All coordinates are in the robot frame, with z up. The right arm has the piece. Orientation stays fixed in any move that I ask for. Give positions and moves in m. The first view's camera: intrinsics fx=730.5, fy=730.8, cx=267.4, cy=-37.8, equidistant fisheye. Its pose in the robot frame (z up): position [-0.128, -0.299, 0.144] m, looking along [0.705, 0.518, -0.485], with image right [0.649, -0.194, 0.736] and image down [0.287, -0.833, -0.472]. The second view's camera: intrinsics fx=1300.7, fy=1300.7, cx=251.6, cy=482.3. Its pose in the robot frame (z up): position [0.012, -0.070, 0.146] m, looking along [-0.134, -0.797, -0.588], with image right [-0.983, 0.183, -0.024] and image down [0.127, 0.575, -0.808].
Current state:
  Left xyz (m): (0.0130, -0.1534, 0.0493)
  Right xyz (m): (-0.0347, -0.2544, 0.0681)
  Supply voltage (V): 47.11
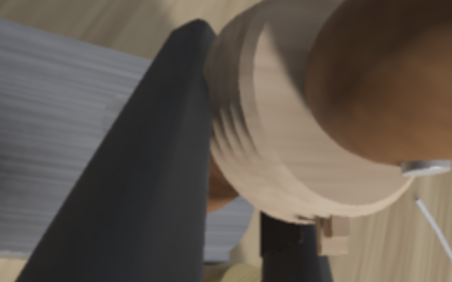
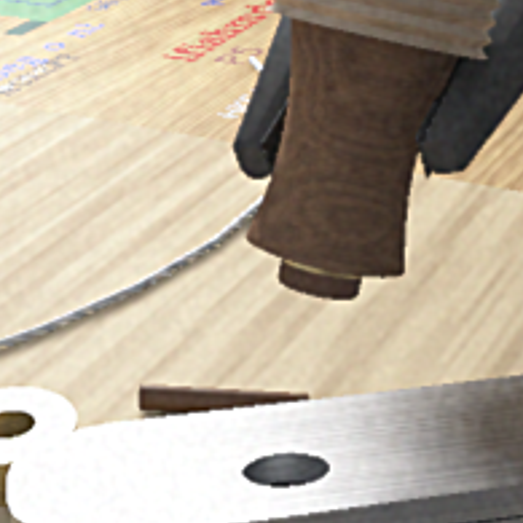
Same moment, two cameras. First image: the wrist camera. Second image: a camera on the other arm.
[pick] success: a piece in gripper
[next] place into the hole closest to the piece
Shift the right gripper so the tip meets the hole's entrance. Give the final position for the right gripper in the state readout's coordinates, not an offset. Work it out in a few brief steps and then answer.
Now at (-0.0347, -0.2544, 0.0681)
Move by (0.0086, 0.0153, -0.0242)
x: -0.0347 + 0.0086 = -0.0261
y: -0.2544 + 0.0153 = -0.2391
z: 0.0681 - 0.0242 = 0.0439
Answer: (-0.0261, -0.2391, 0.0439)
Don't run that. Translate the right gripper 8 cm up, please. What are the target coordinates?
(-0.0347, -0.2544, 0.1481)
